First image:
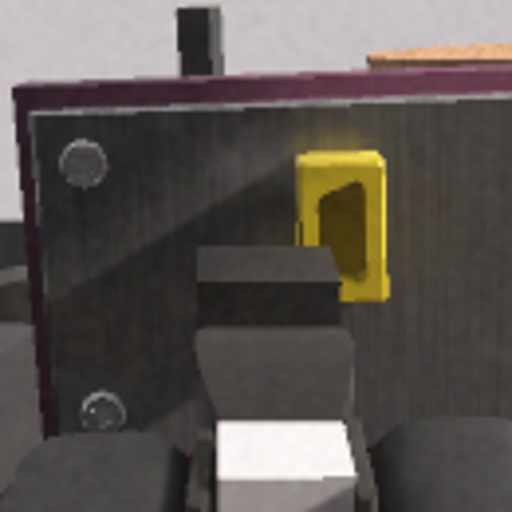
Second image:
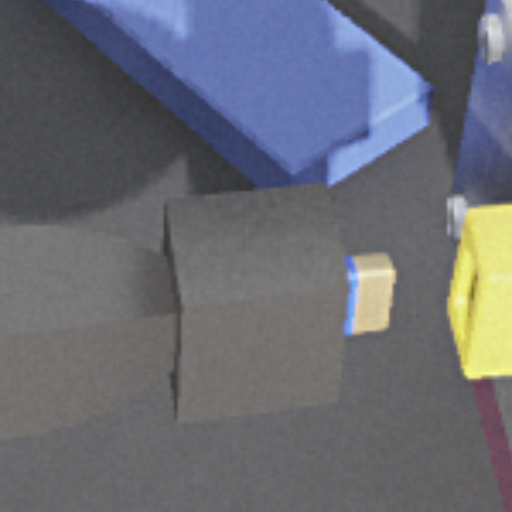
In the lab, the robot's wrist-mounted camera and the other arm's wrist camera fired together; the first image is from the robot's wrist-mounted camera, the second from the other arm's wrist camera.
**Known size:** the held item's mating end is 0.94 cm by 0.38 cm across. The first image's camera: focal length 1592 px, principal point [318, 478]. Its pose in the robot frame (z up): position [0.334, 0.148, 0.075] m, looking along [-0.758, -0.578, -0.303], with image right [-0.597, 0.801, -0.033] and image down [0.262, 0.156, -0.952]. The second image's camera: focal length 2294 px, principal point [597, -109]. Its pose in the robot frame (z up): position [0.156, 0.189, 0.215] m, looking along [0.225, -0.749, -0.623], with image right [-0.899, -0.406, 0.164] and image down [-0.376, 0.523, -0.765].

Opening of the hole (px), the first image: [342, 234]
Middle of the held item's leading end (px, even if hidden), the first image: [262, 328]
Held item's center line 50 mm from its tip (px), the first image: [279, 498]
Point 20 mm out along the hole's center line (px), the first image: [353, 268]
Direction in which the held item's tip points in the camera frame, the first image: [-0.06, -0.33, 0.94]
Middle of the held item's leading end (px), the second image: [387, 286]
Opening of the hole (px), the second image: [465, 293]
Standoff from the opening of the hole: 5.0 mm
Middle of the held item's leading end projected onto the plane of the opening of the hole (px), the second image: [436, 282]
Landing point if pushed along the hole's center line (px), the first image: [262, 317]

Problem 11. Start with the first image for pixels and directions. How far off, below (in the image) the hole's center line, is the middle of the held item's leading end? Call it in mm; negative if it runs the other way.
8.7

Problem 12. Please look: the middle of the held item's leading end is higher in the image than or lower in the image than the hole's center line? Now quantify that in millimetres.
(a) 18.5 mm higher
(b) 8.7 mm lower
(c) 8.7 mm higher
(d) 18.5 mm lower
b

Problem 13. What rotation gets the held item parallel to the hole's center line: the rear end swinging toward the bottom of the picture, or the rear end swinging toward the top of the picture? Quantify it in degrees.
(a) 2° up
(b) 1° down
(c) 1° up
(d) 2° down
a

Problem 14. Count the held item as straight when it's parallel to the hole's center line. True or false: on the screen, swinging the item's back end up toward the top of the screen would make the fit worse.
False

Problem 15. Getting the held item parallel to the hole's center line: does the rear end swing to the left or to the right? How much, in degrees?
Left, 1°

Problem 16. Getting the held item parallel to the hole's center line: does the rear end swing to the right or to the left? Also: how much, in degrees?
Left, 1°

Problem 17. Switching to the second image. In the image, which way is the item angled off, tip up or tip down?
Tip up

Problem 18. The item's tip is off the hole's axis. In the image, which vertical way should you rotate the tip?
Down
